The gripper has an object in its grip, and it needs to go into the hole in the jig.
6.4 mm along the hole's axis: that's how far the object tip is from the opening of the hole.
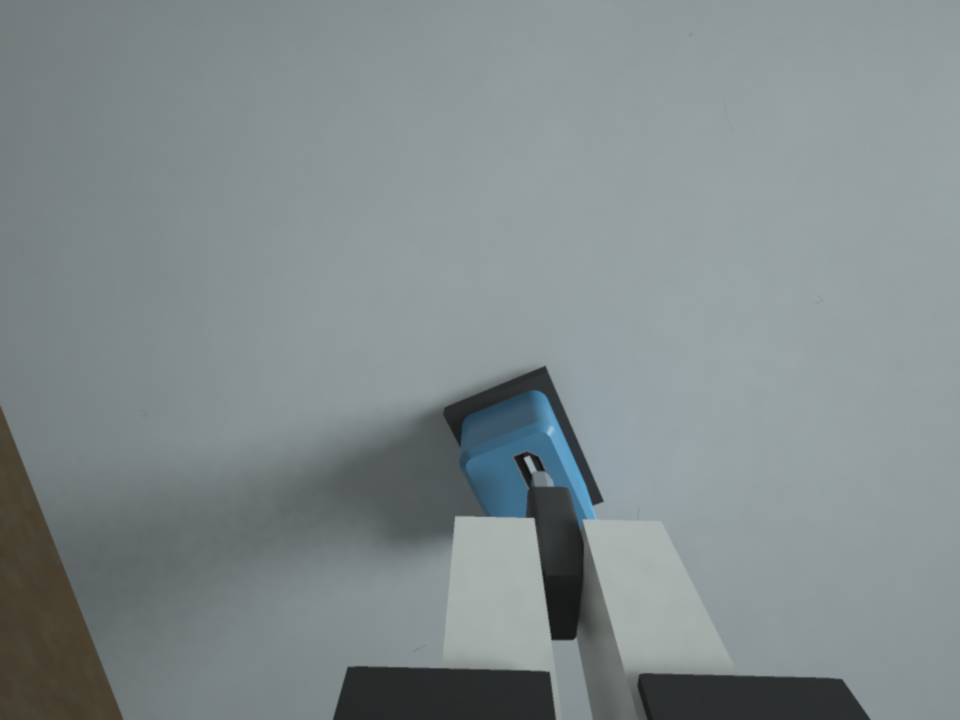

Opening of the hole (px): [536, 478]
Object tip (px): [540, 497]
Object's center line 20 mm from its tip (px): [552, 563]
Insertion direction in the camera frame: [0.01, -0.33, 0.94]
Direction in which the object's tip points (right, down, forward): [-0.01, -0.38, 0.93]
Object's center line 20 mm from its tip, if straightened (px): [550, 559]
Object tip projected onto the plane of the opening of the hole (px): [537, 481]

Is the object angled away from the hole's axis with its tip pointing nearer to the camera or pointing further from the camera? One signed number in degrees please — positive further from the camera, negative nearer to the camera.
-3

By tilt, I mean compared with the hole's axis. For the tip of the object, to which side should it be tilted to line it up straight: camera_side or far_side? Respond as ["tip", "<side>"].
["tip", "far_side"]

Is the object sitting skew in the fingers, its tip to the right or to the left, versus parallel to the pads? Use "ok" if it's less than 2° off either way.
ok

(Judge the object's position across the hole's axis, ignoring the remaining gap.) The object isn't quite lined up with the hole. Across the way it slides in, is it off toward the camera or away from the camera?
away

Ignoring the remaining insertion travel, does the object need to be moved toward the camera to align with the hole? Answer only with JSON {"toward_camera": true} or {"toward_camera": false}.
{"toward_camera": true}

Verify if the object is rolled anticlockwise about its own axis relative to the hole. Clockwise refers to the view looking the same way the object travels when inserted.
No

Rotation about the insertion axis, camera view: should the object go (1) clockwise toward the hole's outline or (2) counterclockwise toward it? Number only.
2
